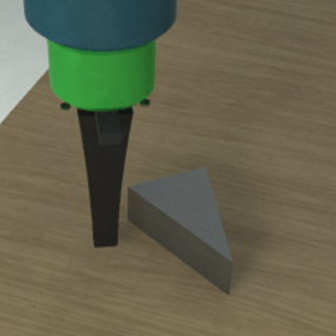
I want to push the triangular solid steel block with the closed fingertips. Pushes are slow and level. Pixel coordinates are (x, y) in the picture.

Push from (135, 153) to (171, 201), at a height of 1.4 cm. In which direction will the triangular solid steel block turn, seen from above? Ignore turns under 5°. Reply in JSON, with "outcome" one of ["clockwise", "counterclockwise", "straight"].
{"outcome": "straight"}
